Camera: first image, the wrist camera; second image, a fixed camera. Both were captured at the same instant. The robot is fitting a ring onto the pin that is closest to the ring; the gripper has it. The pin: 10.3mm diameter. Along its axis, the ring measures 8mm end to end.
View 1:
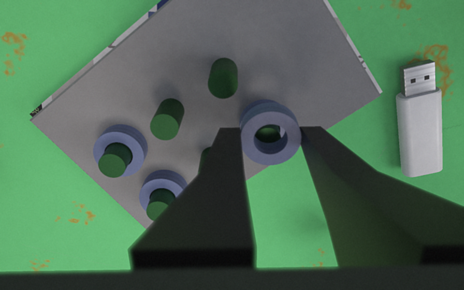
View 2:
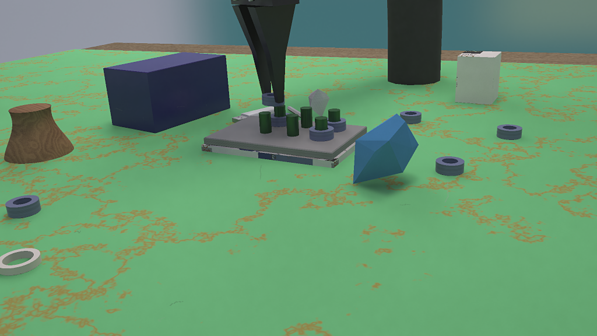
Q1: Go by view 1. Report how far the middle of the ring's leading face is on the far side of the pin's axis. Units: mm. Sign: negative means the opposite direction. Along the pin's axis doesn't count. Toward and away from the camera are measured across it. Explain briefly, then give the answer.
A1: View 1: leading end at (269, 128), pin at (267, 140)
View 2: leading end at (273, 103), pin at (279, 105)
Let g be the gap along the axis, d the offset away from view 1's camera, and s the offset to the right in view 1
s ≈ 1.4 mm
In view 1 it looks -4.0 mm out along the axis: 0.44 g + 0.9 d - 0.01 s = -4.0
In view 2 it looks 1.8 mm out along the axis: 0.97 g + 0.14 d + 0.19 s = 1.8
Solving: g = 2.4 mm, d = -5.6 mm
Answer: -5.6
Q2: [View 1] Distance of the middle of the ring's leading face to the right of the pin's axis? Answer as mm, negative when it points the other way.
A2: 1.4
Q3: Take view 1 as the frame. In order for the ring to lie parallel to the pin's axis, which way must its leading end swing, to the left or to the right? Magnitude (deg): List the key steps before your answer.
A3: Leading end at (269, 128)
10 mm back along its center line: (271, 142)
If it were straight, that would be at (271, 141)
The difference has a component of 0.8 px to the left
At about 3.07 px/mm, that's 0.8 / 3.07 = 0.3 mm
Its back end leans asin(0.3 / 10) = 2° that way, so its leading end points to the right
Answer: 2° left
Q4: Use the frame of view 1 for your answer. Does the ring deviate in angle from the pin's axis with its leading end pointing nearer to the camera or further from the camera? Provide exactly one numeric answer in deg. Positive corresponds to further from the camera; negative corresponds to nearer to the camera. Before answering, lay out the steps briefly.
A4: Leading end at (269, 128)
10 mm back along its center line: (271, 142)
If it were straight, that would be at (271, 141)
The difference has a component of 1.1 px further from the camera
At about 2.74 px/mm, that's 1.1 / 2.74 = 0.4 mm
Its back end leans asin(0.4 / 10) = 2° that way, so its leading end points nearer to the camera
Answer: -2
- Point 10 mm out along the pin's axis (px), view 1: (269, 153)
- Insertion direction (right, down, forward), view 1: [0.01, -0.44, 0.90]
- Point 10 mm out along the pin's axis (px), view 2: (278, 94)
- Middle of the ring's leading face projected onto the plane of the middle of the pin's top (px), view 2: (273, 106)
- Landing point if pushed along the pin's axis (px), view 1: (268, 126)
